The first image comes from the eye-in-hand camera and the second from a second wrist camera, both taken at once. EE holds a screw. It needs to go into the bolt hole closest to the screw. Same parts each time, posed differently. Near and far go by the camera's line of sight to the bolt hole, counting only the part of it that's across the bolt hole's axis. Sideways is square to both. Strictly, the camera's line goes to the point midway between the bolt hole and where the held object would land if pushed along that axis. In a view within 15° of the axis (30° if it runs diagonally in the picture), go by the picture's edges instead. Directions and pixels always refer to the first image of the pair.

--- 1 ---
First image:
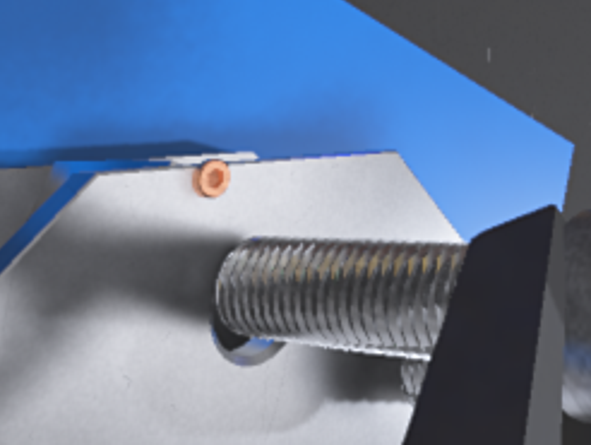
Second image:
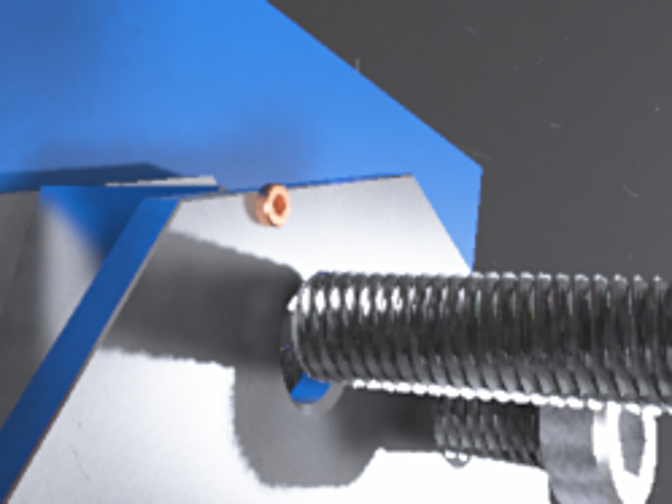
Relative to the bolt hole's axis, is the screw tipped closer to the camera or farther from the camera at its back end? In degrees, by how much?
farther, 1°
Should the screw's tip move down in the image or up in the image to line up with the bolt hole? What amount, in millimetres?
down, 2.9 mm
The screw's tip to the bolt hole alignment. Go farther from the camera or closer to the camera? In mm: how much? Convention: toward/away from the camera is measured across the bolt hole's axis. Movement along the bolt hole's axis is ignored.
farther, 4.1 mm
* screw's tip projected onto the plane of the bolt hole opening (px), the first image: (243, 283)

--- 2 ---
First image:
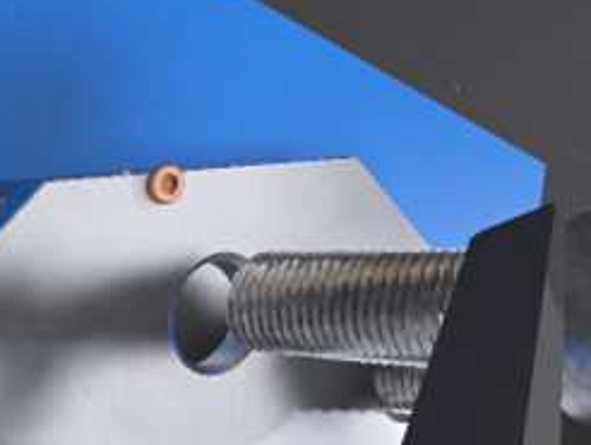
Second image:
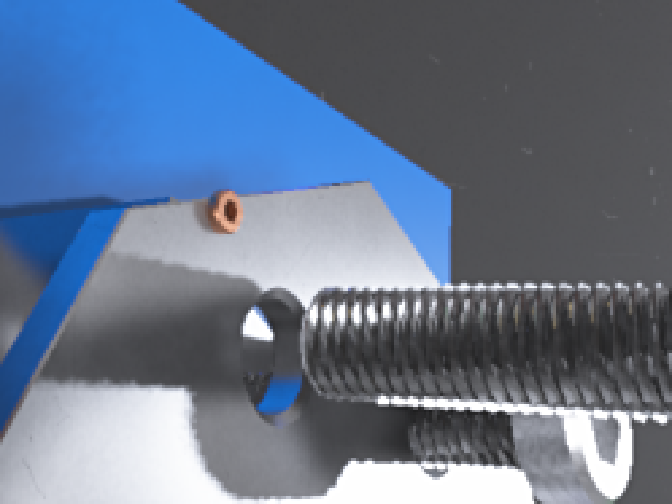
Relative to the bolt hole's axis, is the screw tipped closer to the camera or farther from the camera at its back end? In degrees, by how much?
closer, 1°
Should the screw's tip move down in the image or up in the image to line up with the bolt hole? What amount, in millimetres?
down, 1.7 mm
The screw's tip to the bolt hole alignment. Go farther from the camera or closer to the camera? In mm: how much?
closer, 3.8 mm
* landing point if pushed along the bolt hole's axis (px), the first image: (240, 300)

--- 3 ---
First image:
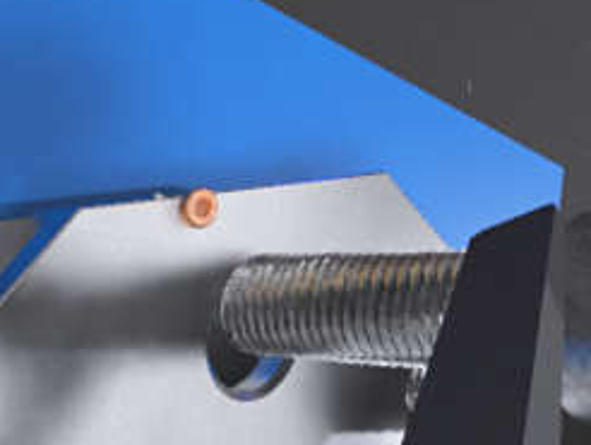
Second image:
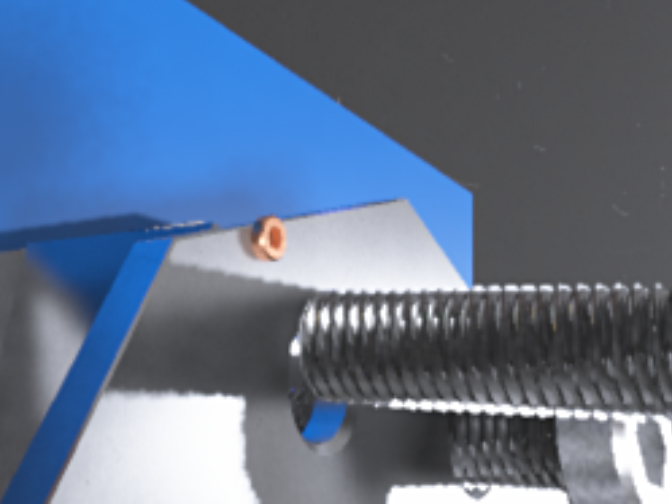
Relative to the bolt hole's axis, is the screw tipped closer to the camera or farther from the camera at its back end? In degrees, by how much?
0°
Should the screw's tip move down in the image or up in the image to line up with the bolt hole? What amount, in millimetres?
down, 5.2 mm
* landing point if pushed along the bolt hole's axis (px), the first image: (257, 302)

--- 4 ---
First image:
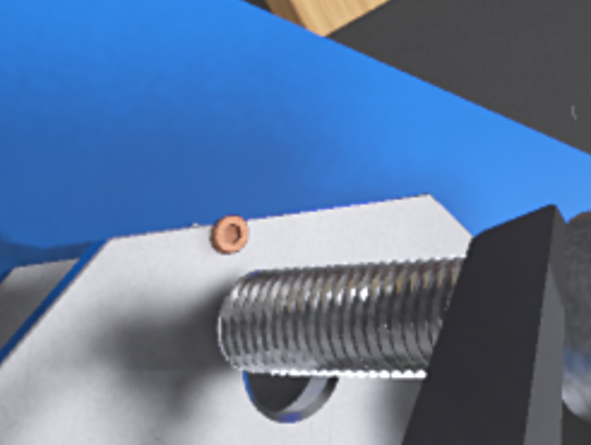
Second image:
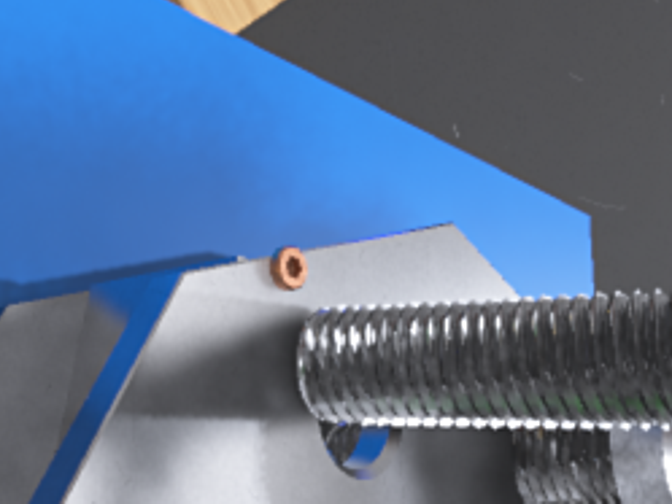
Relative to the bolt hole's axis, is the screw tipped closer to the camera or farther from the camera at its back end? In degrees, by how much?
farther, 10°
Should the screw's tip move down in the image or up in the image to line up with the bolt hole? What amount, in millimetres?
down, 6.7 mm
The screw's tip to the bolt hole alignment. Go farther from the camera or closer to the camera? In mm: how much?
farther, 8.4 mm
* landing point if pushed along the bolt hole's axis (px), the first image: (251, 320)

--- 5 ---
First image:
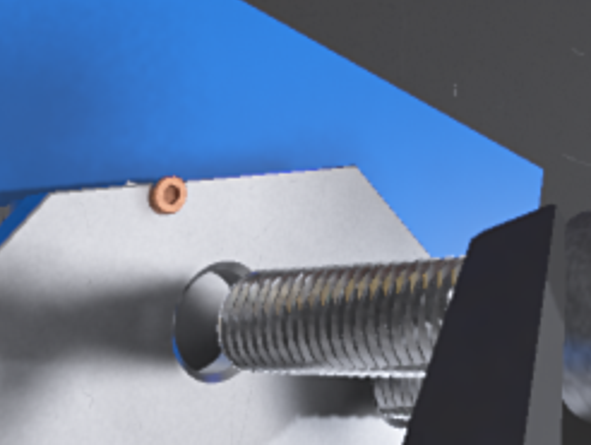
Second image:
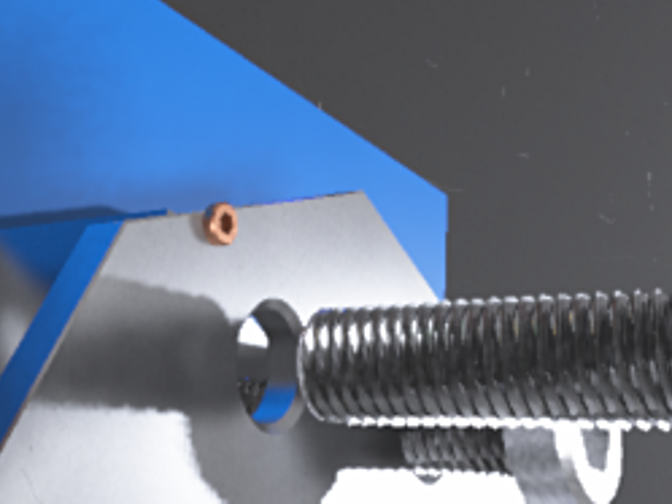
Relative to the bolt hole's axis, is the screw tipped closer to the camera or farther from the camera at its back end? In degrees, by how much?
0°
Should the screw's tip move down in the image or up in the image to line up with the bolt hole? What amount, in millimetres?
0.0 mm
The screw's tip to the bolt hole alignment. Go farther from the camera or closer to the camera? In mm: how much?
0.0 mm
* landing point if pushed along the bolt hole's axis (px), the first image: (221, 320)

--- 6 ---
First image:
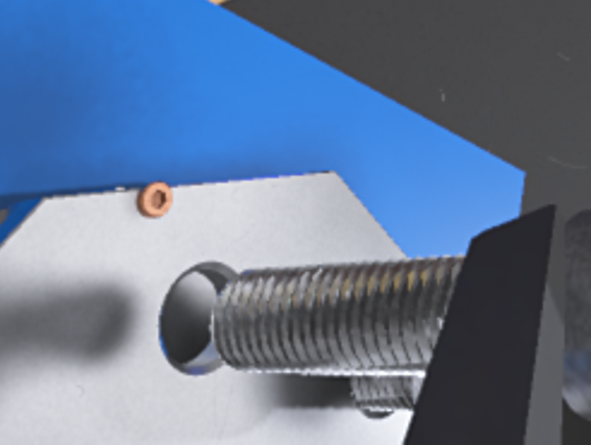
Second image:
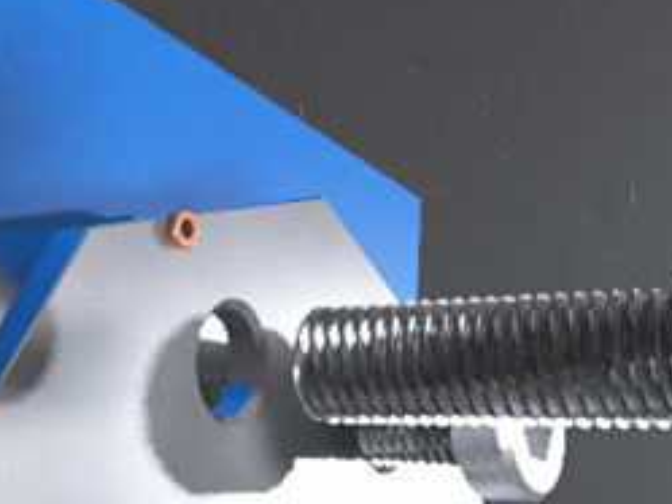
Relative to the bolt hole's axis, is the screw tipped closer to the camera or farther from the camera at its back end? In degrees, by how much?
farther, 1°
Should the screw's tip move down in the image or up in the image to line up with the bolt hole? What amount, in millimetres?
up, 0.5 mm
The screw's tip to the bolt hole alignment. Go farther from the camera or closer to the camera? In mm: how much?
farther, 6.9 mm
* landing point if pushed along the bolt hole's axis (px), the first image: (171, 320)
